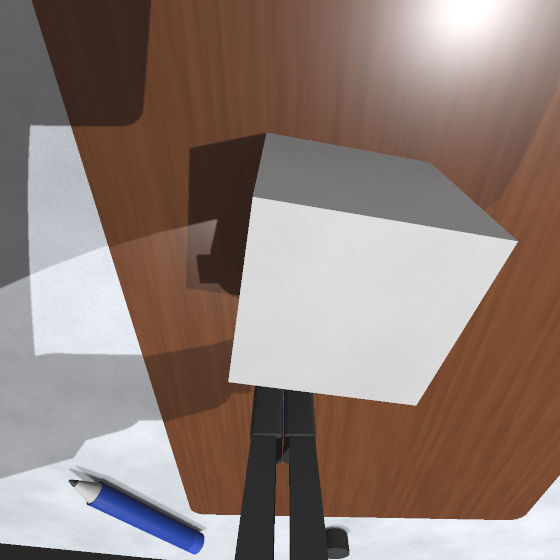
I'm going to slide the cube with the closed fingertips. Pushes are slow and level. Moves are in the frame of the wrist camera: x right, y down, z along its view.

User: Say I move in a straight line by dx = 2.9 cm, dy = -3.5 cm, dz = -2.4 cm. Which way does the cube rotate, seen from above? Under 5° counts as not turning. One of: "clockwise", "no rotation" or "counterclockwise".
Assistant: counterclockwise

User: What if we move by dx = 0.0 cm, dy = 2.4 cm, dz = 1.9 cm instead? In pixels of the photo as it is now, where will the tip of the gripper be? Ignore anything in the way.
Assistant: [283, 435]
